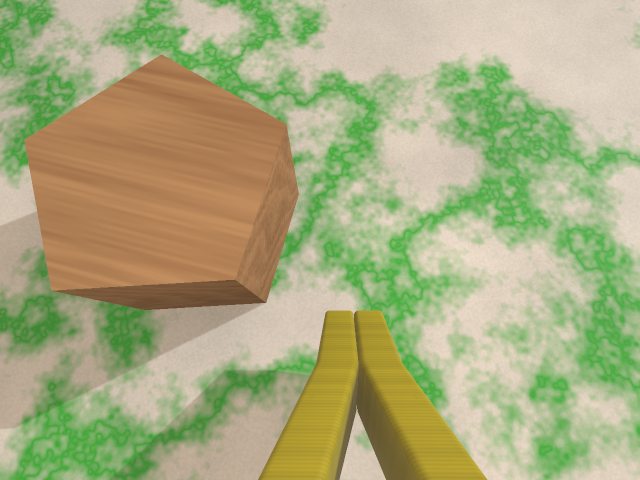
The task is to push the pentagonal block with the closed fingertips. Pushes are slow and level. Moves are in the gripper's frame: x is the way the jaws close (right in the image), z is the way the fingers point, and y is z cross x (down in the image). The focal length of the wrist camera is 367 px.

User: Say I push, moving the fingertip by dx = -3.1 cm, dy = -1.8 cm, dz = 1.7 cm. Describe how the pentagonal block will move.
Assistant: It slides along with almost no turn.

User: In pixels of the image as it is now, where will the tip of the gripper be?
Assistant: [239, 247]

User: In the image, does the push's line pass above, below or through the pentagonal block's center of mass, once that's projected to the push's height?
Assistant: Through it

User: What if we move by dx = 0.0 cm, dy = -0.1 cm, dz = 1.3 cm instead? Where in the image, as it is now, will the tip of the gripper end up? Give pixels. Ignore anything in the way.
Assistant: [349, 303]

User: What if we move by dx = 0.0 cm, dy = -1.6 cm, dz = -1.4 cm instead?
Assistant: [359, 325]
